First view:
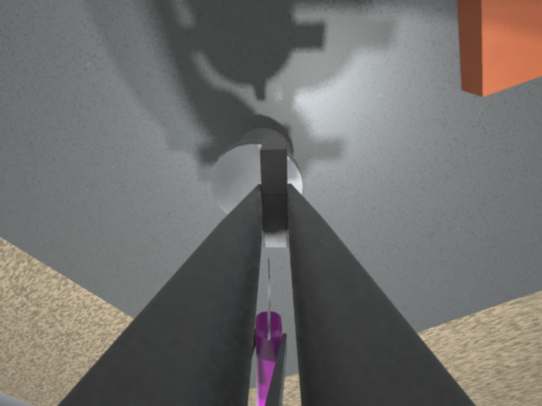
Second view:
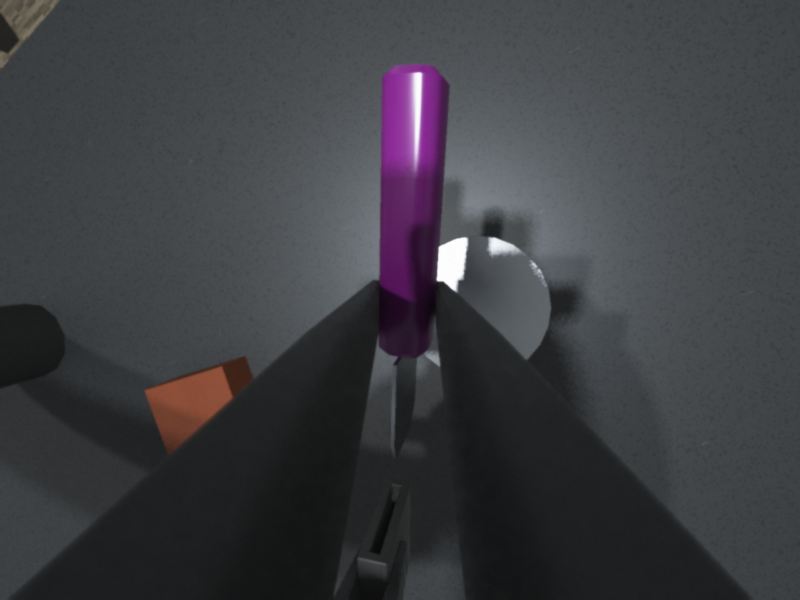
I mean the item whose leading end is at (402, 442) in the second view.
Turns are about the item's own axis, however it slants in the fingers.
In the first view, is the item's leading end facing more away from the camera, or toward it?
toward

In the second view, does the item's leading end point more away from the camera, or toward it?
away

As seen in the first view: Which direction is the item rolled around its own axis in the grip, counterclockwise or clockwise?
counterclockwise
